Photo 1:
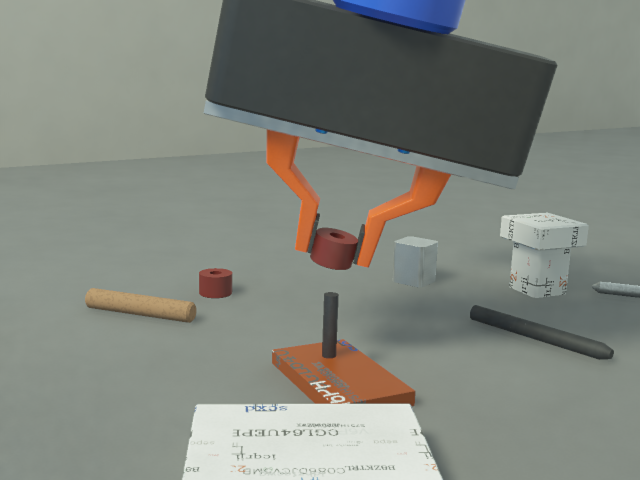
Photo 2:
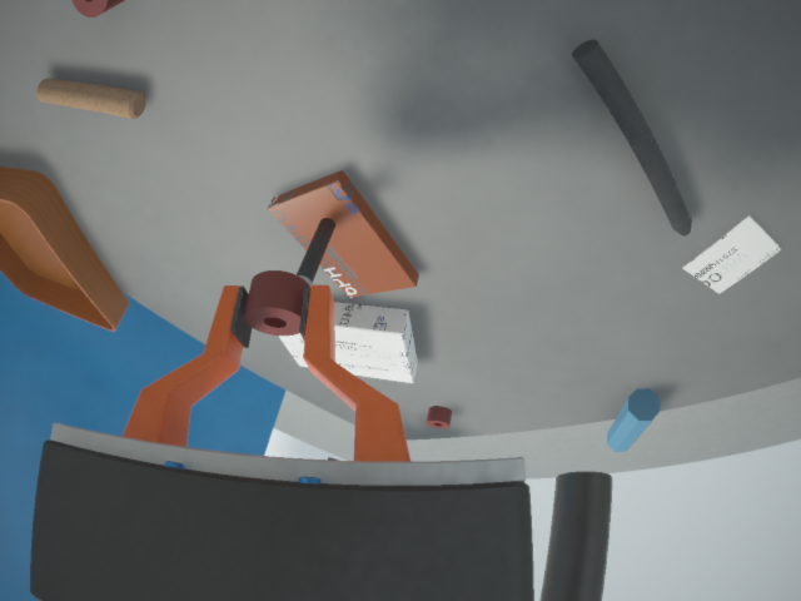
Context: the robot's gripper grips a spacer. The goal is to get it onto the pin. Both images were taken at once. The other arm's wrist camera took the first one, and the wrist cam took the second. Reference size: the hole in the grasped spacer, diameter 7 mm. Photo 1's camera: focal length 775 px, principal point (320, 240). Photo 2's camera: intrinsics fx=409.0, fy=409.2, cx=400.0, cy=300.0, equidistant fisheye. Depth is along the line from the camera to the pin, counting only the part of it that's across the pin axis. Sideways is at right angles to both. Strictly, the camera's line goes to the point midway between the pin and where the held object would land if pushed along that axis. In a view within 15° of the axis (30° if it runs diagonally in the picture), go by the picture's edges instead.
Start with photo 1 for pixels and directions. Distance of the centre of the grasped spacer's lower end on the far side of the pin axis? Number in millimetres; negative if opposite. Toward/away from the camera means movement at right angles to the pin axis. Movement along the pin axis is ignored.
12
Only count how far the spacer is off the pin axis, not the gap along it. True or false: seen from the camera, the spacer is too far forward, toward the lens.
False
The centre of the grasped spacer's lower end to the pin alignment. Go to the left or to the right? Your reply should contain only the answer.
Right
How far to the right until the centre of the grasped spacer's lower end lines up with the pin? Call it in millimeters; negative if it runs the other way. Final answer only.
1
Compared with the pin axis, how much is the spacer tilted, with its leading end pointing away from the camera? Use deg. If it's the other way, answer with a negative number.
4.8
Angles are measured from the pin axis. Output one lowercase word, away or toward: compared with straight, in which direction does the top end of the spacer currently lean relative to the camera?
toward
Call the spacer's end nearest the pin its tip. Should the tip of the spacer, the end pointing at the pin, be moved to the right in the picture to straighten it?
Yes
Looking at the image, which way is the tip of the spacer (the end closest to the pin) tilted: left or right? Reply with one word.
left
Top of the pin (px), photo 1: (331, 294)
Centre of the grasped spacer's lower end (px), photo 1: (330, 261)
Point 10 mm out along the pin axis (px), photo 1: (332, 271)
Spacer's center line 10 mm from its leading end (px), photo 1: (336, 240)
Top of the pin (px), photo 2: (303, 281)
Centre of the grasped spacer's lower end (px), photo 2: (280, 286)
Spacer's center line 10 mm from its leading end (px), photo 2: (276, 315)
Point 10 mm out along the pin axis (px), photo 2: (293, 305)
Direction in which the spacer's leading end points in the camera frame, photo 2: [0.00, -0.87, 0.50]
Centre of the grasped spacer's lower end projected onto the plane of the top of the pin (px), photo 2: (293, 258)
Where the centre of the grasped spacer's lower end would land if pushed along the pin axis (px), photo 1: (329, 286)
